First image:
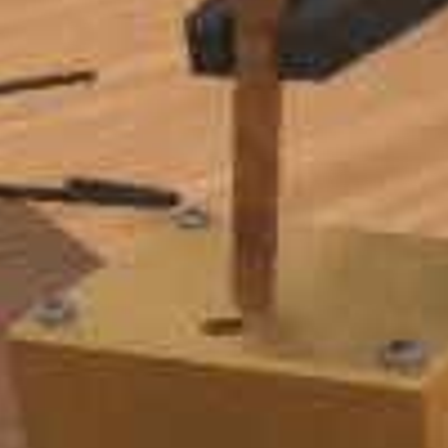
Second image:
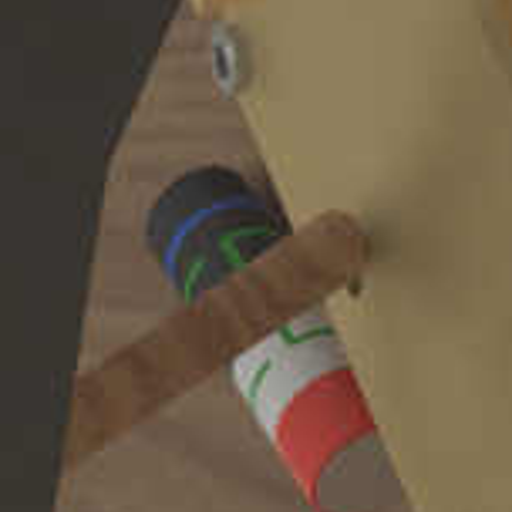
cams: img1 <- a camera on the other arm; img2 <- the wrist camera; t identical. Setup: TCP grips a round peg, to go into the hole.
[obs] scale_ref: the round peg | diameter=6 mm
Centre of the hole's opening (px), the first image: [225, 325]
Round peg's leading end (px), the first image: [253, 304]
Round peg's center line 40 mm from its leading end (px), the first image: [259, 43]
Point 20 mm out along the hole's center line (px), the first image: [204, 183]
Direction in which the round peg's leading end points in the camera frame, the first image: [-0.12, 0.68, 0.72]
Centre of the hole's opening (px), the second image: [346, 261]
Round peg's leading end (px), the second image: [355, 235]
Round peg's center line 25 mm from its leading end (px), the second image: [111, 398]
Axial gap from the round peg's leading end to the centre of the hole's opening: 1 mm
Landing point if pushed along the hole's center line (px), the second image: [364, 232]
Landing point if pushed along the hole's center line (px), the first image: [253, 309]
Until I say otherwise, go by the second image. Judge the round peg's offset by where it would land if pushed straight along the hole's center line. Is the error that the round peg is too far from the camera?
No
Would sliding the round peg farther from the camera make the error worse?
No
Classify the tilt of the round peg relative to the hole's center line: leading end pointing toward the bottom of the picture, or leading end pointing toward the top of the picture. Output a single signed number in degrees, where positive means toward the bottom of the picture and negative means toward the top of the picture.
-17
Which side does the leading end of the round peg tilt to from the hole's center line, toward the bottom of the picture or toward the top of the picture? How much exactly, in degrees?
Up, 17°
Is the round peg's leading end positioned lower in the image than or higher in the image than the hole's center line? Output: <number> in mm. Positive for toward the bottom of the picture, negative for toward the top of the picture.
-2
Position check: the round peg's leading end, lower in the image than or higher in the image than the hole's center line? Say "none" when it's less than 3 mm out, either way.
none
